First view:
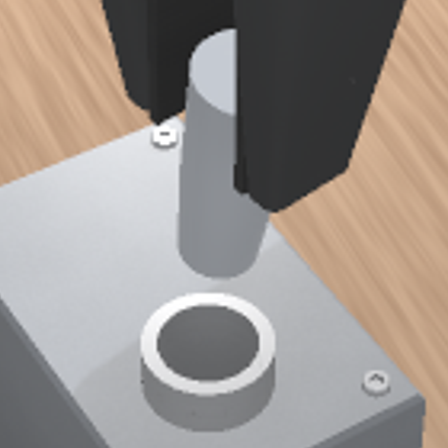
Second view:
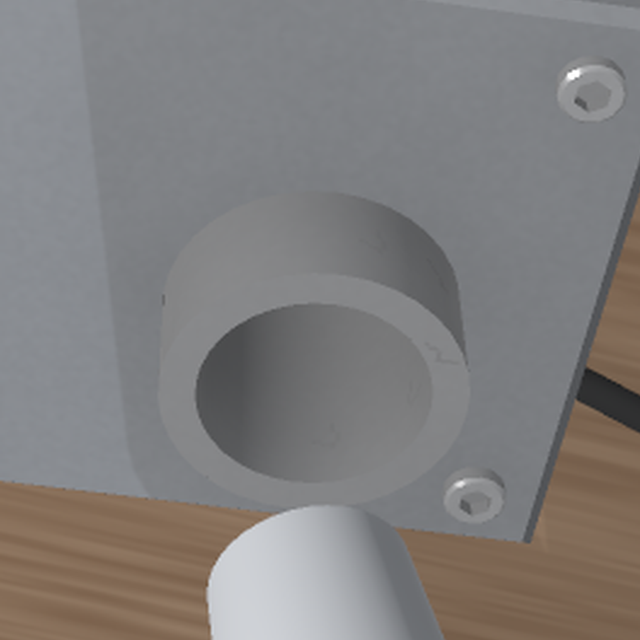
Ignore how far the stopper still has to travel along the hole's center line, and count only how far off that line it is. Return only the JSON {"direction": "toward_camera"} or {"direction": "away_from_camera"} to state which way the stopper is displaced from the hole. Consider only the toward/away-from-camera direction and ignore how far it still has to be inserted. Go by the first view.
{"direction": "away_from_camera"}
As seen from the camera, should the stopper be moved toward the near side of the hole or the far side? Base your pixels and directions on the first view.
near
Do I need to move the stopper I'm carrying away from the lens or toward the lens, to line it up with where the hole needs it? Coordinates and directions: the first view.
I need to move it toward the lens.
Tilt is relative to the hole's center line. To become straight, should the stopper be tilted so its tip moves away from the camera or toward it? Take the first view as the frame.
It should be tilted so its tip moves toward the camera.
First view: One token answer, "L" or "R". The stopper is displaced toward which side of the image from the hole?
R
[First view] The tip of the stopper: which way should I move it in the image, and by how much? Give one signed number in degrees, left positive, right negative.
-6°
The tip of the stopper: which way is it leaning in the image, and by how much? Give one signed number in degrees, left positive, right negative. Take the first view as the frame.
6°
